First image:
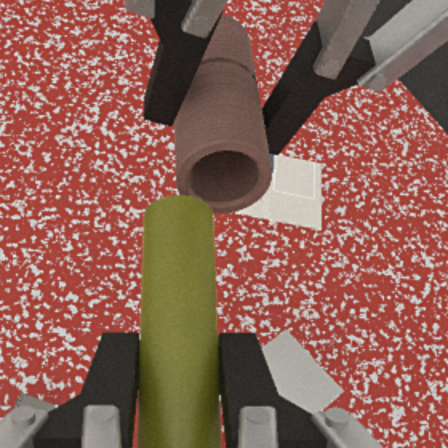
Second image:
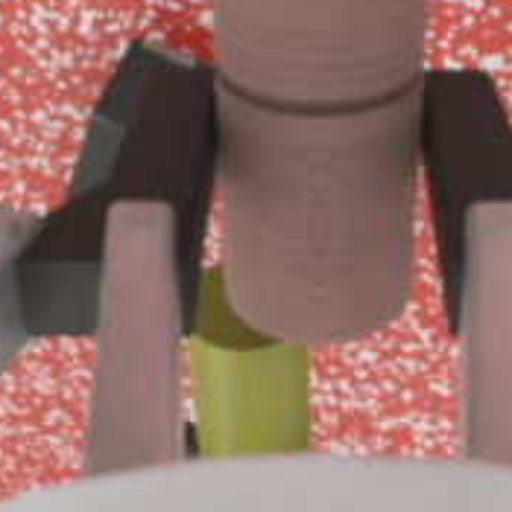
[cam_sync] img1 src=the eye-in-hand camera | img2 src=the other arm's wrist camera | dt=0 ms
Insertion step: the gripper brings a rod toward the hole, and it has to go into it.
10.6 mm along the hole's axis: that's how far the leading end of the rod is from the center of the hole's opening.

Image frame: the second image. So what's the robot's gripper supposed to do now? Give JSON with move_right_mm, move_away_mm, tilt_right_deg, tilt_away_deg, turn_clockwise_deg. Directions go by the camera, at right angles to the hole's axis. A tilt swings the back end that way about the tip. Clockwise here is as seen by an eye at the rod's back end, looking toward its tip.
{"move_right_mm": 11.0, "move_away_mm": -7.9, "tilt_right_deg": -1, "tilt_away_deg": -6, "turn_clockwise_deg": 0}

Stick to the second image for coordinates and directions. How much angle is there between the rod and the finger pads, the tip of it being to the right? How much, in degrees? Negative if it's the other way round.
-0.2
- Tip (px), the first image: x=178, y=217
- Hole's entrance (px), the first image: x=223, y=180
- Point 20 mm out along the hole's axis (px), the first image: x=229, y=234
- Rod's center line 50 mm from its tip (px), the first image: x=178, y=387
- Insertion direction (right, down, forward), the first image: [-0.02, -0.84, 0.54]
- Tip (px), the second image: x=245, y=301
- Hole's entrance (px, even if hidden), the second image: x=319, y=279
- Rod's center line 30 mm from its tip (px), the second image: x=254, y=424
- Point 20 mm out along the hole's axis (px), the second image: x=318, y=381
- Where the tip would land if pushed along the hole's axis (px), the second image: x=243, y=246
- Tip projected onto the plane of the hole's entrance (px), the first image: x=177, y=189
